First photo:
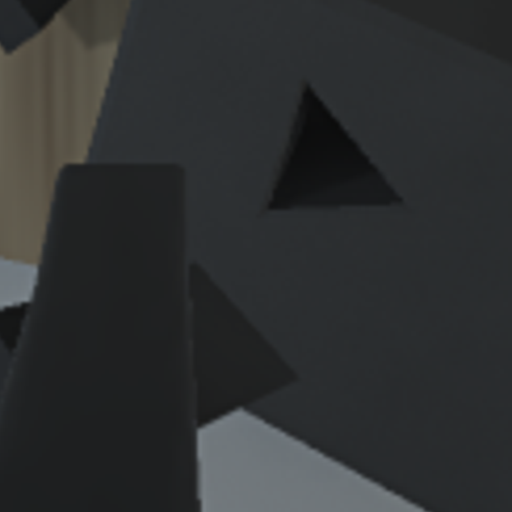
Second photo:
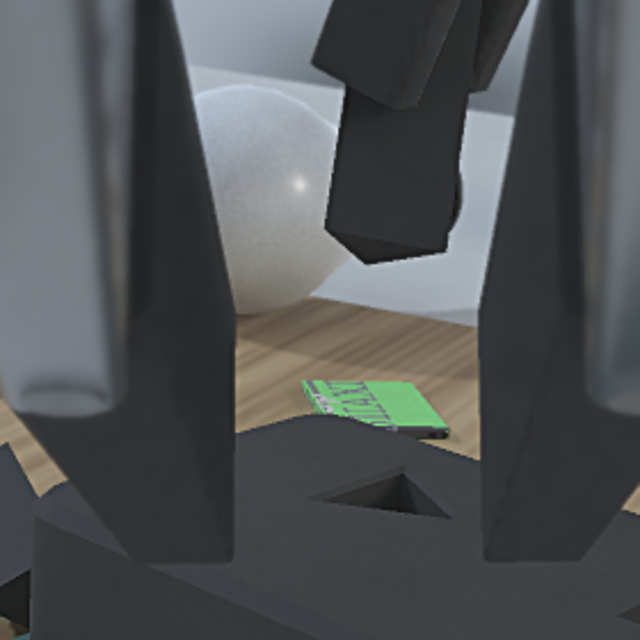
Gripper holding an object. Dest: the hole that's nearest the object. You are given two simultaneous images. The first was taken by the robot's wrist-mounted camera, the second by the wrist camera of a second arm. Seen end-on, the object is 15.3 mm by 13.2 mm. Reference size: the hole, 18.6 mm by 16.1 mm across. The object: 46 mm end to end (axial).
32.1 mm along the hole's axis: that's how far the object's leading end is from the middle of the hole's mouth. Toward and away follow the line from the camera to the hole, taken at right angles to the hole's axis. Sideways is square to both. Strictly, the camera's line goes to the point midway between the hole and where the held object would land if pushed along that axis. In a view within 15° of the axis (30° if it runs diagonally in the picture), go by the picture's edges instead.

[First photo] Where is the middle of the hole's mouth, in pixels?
(324, 168)
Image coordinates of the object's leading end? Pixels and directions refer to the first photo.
(222, 355)
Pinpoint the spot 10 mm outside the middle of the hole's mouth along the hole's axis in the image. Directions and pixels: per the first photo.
(306, 215)
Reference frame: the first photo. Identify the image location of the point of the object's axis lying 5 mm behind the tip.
(204, 362)
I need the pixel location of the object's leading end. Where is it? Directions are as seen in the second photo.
(378, 249)
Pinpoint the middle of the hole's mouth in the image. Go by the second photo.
(391, 494)
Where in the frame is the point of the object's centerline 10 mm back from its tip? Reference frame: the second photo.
(390, 171)
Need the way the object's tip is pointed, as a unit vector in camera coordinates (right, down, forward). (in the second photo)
[-0.14, 0.98, -0.12]
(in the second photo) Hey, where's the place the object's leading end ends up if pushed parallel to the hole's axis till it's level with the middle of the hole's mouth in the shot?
(356, 493)
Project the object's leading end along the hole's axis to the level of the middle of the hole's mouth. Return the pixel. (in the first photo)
(294, 181)
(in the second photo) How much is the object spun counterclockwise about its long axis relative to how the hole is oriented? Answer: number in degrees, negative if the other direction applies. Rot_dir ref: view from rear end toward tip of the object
17
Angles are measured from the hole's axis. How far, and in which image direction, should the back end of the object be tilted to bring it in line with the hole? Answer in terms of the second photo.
3° to the left
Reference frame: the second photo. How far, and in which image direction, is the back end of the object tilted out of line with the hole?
3° to the right
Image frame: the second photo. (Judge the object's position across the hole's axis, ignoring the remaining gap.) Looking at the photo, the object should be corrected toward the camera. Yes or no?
No
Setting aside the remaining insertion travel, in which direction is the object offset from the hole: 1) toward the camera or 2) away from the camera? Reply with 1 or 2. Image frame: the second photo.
1
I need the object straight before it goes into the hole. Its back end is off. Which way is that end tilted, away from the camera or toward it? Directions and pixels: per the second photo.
Away from the camera.
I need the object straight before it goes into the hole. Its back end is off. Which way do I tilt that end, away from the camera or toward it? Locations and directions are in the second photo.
Toward the camera.
